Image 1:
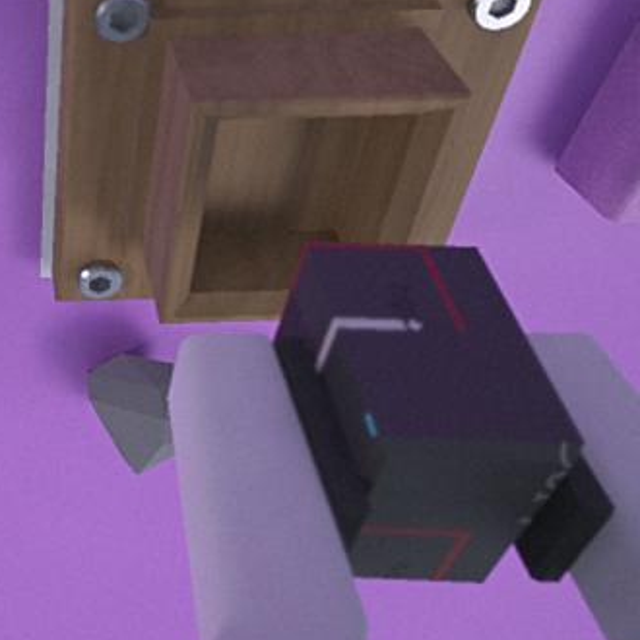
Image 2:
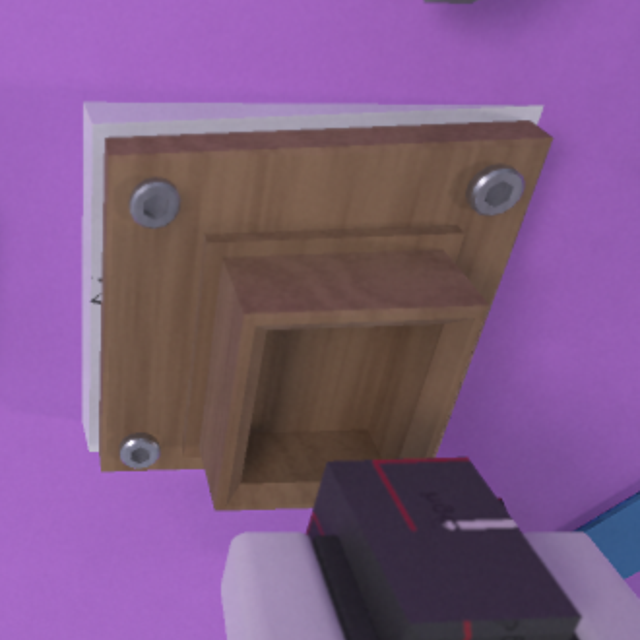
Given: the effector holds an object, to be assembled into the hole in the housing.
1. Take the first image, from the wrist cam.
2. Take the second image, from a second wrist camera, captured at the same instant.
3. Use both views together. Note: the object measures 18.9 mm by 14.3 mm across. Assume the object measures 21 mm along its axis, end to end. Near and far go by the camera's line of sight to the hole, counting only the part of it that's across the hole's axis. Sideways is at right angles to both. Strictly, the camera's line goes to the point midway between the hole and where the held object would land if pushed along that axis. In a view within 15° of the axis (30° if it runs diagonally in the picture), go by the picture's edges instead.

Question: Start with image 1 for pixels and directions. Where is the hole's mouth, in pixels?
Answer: (301, 222)

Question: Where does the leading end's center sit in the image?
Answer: (357, 310)

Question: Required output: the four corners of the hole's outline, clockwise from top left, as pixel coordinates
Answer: (223, 131), (428, 125), (368, 300), (192, 305)

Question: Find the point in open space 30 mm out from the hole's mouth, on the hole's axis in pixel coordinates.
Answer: (411, 467)

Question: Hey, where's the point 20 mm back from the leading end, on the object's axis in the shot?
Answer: (433, 506)

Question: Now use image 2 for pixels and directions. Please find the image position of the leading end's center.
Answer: (370, 519)

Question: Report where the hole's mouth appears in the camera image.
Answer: (339, 420)

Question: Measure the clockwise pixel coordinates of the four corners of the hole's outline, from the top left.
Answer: (270, 340), (451, 333), (397, 490), (243, 494)

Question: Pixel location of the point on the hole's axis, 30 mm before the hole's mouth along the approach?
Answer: (437, 632)

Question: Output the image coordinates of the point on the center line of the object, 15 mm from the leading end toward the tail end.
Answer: (431, 635)

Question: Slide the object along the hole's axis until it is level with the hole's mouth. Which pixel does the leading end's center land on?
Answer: (331, 431)

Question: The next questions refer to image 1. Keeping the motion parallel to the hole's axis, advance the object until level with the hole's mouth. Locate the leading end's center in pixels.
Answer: (310, 209)

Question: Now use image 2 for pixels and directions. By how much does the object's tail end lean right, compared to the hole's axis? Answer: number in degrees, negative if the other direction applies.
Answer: 3

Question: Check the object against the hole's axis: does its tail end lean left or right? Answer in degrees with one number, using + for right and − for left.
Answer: 3

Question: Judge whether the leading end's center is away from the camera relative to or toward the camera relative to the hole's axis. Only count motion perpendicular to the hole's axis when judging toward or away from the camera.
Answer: away

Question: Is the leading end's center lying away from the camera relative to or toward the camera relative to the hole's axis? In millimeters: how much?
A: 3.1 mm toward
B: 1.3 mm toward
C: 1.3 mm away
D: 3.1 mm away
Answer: C

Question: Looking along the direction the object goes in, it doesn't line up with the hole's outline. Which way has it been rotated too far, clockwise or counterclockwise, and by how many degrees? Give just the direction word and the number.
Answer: clockwise 2

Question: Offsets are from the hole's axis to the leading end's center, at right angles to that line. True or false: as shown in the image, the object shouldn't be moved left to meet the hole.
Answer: True
